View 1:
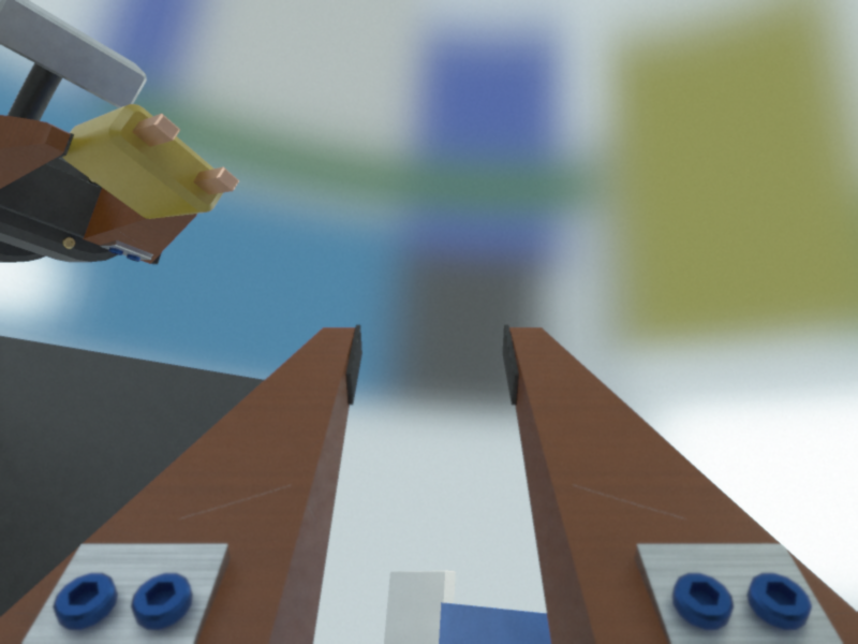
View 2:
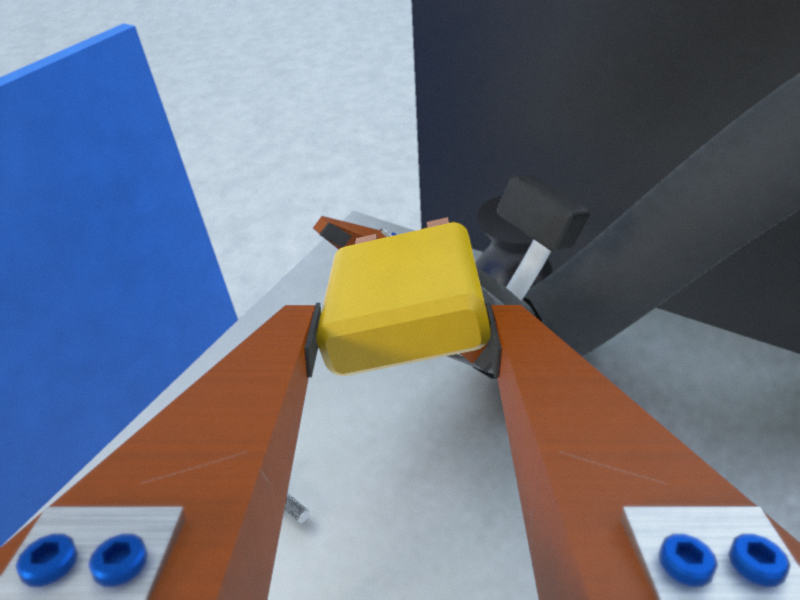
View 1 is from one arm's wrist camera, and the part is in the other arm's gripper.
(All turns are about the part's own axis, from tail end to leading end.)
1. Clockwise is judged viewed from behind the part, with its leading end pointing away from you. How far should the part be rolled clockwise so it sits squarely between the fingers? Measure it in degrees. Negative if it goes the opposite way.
+14
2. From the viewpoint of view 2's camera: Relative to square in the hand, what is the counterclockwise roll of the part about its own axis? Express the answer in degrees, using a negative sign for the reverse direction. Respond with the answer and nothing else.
+14
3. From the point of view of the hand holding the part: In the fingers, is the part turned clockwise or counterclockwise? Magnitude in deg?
counterclockwise, 14°
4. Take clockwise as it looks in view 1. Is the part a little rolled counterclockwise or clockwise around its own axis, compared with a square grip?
clockwise
